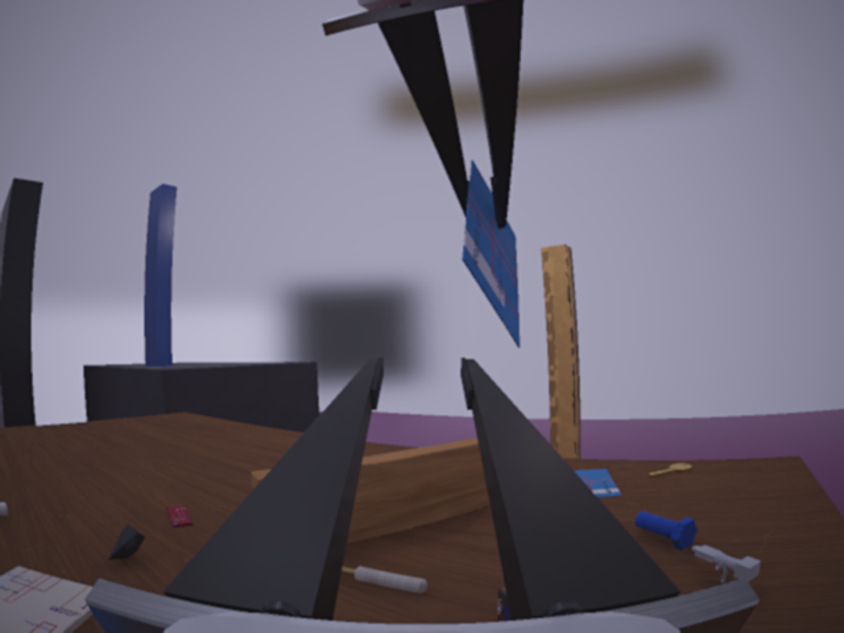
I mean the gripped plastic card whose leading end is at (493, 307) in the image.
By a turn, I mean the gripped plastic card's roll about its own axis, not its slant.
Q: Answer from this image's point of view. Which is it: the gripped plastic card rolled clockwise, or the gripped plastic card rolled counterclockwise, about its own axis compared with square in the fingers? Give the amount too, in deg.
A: Counterclockwise, 19 degrees
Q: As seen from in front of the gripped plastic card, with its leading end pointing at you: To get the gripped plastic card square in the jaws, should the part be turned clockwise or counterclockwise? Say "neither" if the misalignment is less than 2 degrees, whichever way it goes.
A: Clockwise
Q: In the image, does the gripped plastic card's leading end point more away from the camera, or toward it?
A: Toward
